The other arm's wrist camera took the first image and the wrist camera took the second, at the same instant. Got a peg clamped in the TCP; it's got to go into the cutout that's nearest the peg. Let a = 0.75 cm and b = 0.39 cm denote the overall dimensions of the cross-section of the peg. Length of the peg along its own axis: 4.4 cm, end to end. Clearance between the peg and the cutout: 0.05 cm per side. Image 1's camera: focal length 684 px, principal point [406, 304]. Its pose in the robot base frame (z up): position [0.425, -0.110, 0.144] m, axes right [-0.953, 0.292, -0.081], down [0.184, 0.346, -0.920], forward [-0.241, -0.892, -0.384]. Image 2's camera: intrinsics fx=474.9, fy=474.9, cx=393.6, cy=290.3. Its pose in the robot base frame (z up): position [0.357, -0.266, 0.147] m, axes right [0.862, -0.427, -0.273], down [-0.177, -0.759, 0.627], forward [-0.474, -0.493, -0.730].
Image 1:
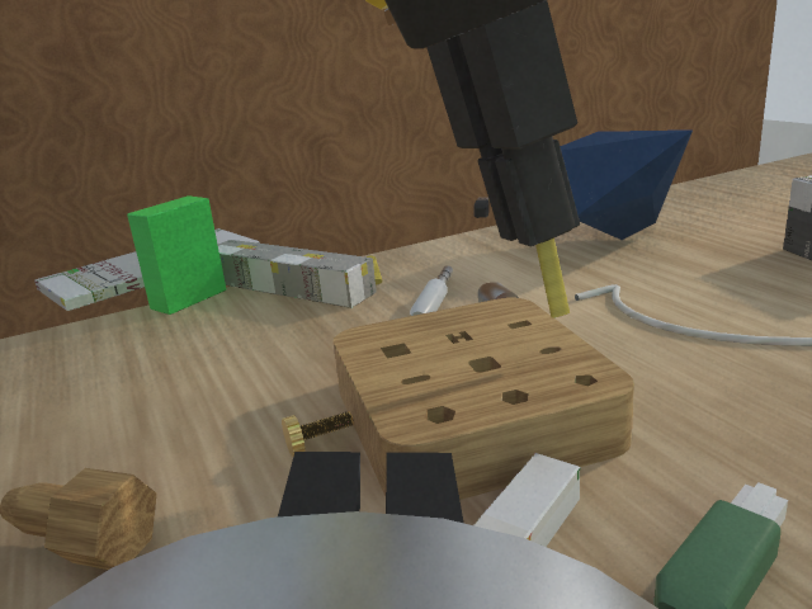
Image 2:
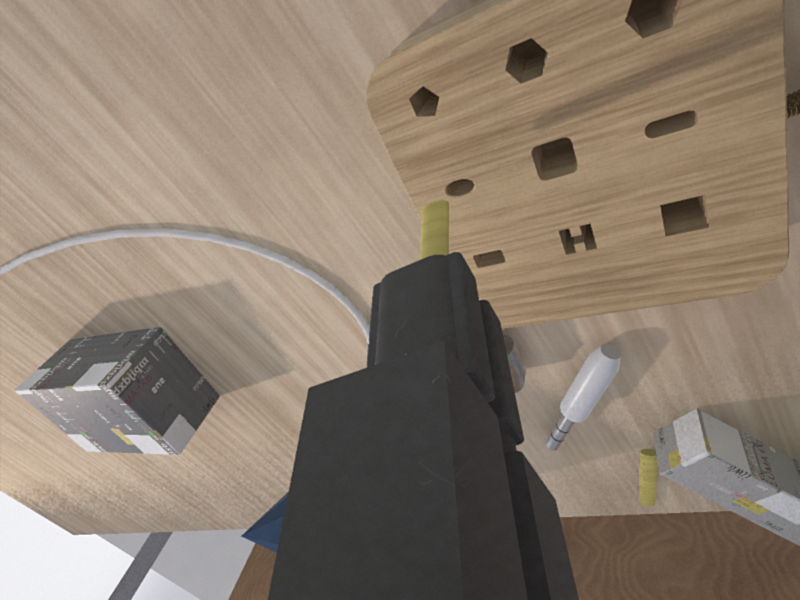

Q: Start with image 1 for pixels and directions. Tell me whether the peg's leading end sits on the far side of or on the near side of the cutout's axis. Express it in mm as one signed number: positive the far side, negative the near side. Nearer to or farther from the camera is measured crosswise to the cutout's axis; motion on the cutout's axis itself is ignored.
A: -1.9

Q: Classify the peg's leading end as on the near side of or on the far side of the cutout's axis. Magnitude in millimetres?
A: near side, 1.9 mm

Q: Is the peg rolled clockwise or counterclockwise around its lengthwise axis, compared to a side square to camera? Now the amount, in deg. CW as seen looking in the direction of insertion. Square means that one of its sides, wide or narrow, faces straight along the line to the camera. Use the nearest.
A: Hard to tell from this view: somewhere between 1.0 degrees counterclockwise and 30.0 degrees counterclockwise. I'd look again from closer, or from another side.

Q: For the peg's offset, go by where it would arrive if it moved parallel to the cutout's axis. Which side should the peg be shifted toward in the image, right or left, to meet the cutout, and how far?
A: Left, 4.0 mm

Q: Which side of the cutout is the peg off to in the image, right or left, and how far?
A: Right, 4.0 mm

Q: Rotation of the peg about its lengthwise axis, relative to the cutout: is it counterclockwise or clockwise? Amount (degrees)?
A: counterclockwise, 1.0 degrees

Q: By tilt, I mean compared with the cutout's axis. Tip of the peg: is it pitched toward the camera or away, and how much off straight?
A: Toward, 12.2°

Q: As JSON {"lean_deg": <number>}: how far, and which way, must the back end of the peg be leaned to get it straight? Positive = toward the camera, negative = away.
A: {"lean_deg": 12.2}
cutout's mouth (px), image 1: [549, 349]
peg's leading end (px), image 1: [560, 315]
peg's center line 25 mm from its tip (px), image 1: [546, 248]
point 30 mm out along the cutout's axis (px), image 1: [549, 275]
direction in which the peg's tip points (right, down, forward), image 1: [0.24, 0.96, 0.14]
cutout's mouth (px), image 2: [459, 188]
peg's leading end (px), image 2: [435, 206]
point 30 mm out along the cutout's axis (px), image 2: [438, 246]
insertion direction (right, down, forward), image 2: [0.27, -0.63, 0.73]
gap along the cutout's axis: 15.2 mm
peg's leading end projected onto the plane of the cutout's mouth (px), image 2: [446, 180]
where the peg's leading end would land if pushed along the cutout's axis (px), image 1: [560, 352]
